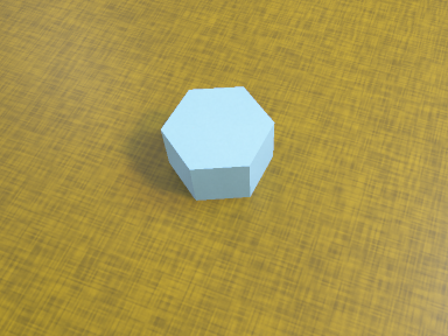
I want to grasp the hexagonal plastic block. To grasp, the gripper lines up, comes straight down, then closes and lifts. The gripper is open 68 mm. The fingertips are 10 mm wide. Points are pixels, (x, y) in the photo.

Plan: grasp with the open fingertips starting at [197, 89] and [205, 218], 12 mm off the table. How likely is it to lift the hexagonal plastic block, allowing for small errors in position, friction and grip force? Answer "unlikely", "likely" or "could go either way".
likely
